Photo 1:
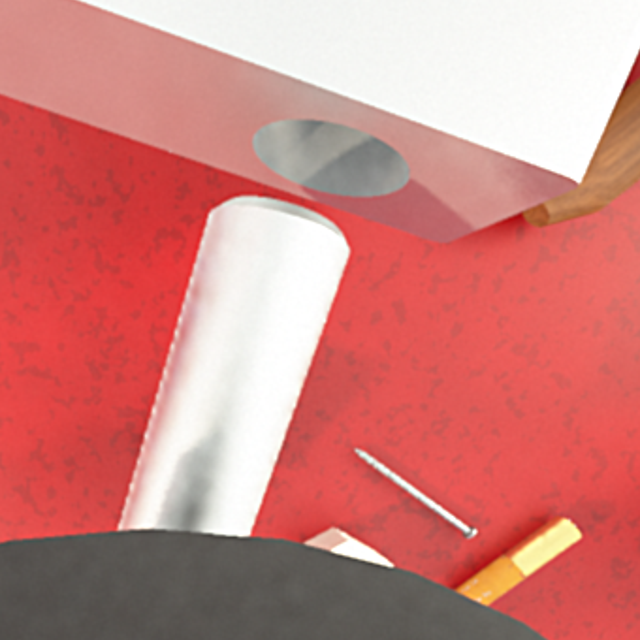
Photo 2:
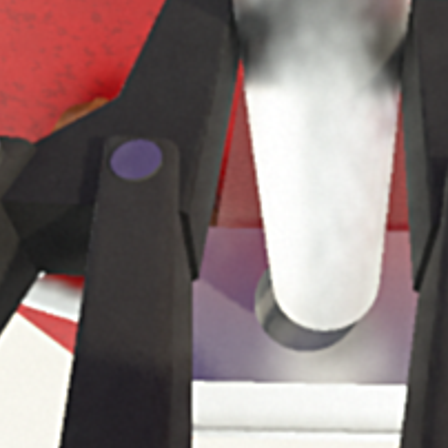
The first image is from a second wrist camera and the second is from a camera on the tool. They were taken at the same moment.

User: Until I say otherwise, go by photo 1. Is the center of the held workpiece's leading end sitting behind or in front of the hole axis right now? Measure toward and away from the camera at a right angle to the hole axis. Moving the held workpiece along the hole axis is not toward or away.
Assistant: in front
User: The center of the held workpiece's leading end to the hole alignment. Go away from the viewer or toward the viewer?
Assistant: away
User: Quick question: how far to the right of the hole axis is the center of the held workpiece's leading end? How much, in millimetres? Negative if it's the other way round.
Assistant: -3.9
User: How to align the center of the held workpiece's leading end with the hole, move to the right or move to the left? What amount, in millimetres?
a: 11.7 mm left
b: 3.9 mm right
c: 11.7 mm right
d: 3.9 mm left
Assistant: b
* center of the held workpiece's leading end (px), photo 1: (282, 222)
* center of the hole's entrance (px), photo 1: (328, 162)
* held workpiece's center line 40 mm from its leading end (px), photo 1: (204, 464)
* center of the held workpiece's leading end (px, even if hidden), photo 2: (326, 281)
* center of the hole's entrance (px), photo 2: (308, 297)
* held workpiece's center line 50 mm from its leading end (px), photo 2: (324, 141)
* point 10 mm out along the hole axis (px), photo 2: (307, 277)
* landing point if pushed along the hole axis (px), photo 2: (326, 302)
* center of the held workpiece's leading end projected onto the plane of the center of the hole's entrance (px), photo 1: (305, 150)
